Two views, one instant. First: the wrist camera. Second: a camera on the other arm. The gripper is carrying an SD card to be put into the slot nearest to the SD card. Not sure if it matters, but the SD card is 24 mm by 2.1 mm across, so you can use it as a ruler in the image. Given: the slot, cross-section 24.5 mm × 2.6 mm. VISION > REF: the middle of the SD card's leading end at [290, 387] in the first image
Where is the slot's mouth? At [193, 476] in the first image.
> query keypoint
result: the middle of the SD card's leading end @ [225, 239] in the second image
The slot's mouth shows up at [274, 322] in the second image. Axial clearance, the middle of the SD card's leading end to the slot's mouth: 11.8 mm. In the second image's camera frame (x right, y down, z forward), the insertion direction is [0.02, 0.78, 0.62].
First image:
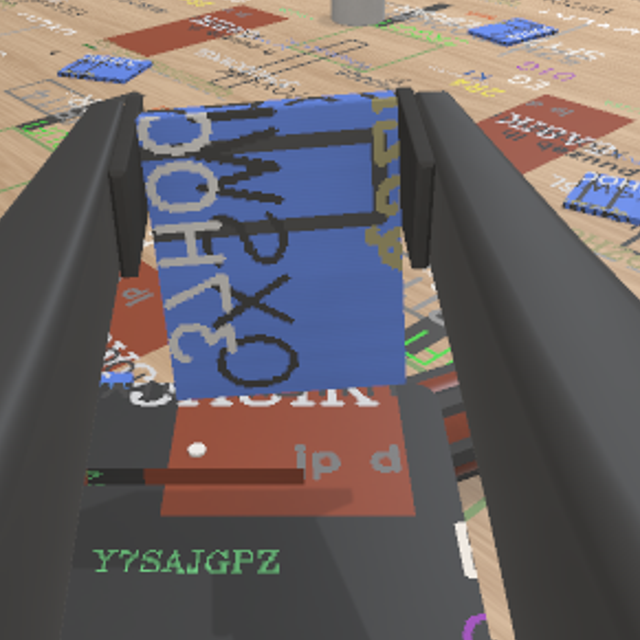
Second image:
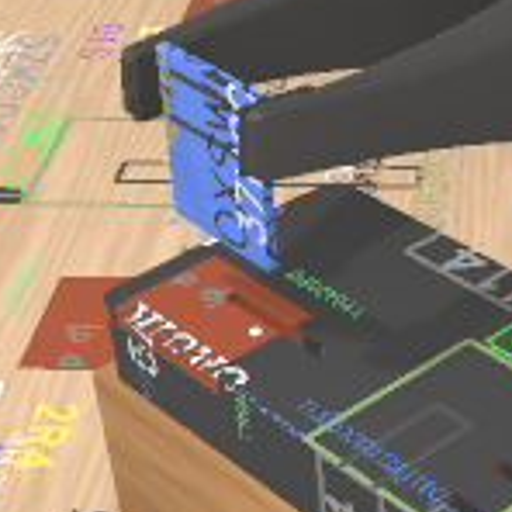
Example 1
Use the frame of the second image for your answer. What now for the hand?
Tilt the SD card's upper end 3 degrees farther from the camera, pivoting on its bottom. Shift the SD card 6.5 mm right and 8.8 mm closer to the camera. Then push it straight in.
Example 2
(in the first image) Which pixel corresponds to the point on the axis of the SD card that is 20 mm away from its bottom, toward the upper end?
[275, 219]
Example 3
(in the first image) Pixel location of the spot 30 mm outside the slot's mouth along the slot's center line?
[176, 238]
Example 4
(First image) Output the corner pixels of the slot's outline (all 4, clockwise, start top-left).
[86, 468], [304, 468], [304, 485], [81, 485]
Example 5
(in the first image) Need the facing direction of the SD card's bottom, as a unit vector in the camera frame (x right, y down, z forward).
[0.09, 0.91, 0.40]
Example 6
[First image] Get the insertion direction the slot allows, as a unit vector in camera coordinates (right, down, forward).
[0.03, 0.91, 0.41]
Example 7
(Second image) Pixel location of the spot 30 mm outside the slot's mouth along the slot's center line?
[257, 166]
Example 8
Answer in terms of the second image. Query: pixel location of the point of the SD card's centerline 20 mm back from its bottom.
[216, 136]
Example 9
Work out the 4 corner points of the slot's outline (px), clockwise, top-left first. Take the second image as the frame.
[223, 297], [235, 291], [327, 349], [316, 356]
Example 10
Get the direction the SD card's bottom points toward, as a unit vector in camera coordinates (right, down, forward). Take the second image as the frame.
[-0.02, 0.76, 0.65]
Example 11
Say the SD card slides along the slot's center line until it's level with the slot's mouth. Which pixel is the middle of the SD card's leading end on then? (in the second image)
[232, 297]
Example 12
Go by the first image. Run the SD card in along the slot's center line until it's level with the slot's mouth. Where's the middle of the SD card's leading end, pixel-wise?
[292, 474]
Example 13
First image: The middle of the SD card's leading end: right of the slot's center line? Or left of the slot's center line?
Right
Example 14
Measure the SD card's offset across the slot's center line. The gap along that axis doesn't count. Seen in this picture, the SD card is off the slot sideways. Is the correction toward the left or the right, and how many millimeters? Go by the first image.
Toward the left, 10.9 mm
